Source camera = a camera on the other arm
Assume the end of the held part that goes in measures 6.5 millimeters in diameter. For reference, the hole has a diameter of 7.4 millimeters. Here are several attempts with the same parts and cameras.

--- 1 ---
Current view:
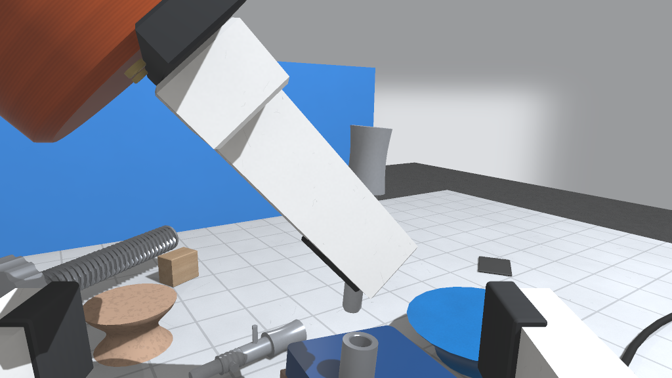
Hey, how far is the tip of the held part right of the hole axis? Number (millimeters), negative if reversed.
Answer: -4
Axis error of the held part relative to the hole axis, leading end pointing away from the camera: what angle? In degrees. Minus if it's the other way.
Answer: 0
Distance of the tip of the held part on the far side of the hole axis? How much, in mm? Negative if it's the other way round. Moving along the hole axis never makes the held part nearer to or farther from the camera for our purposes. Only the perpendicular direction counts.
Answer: 1
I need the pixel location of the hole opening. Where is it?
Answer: (360, 340)
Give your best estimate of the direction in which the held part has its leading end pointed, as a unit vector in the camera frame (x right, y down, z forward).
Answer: [-0.10, 0.98, 0.17]
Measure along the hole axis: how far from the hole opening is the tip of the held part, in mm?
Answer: 10 mm

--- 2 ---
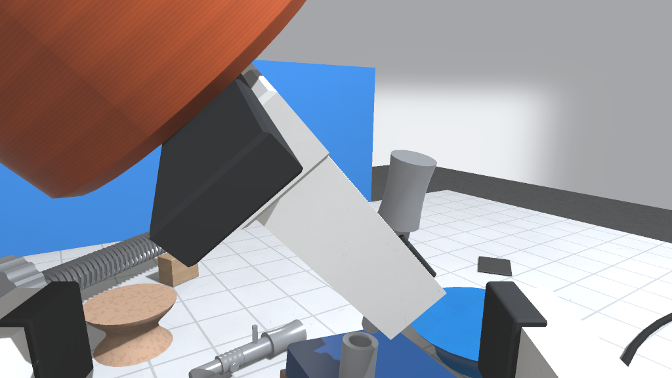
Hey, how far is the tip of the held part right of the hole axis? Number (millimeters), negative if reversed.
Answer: 3
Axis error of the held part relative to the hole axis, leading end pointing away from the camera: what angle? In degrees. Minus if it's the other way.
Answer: 12
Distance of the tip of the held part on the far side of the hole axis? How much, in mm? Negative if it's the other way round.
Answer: 1
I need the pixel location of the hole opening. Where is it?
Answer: (360, 340)
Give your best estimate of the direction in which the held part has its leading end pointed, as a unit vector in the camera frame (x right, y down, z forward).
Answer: [-0.17, 0.91, 0.37]
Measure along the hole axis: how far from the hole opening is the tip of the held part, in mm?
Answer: 5 mm

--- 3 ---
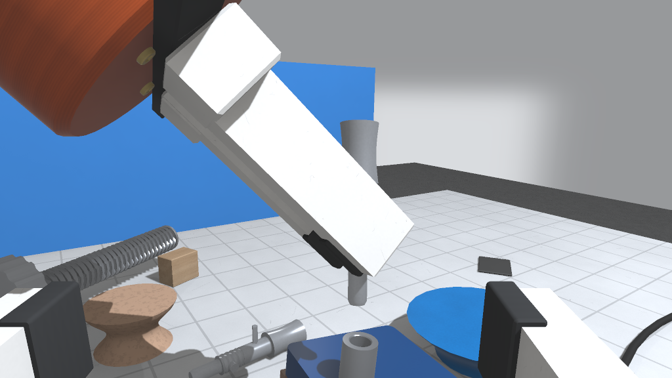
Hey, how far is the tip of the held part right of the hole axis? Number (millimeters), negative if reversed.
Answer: -2
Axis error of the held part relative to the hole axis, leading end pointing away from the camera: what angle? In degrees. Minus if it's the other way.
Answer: -10
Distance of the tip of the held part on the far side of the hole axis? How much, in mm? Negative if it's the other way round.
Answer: 1
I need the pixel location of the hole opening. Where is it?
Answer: (360, 340)
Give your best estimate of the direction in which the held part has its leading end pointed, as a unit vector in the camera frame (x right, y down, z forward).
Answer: [-0.01, 1.00, -0.02]
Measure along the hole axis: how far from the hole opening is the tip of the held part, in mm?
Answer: 12 mm

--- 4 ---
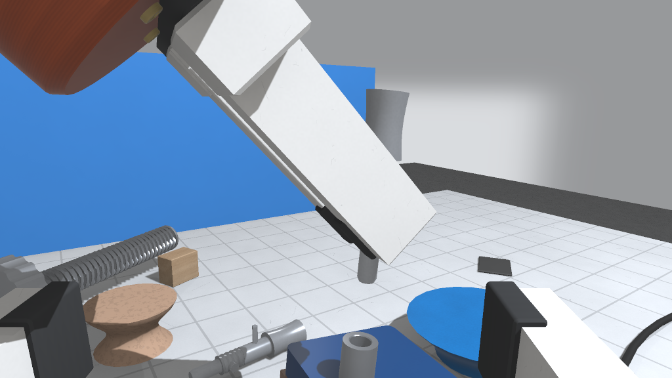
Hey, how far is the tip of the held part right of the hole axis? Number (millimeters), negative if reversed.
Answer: 0
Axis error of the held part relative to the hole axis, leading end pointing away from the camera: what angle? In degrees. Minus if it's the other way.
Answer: 0
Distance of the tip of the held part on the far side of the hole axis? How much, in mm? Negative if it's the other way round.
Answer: 0
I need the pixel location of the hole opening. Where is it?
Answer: (360, 340)
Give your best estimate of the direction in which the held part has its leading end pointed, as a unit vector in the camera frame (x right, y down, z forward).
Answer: [-0.09, 0.98, 0.17]
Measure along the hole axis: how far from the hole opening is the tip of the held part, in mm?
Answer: 21 mm
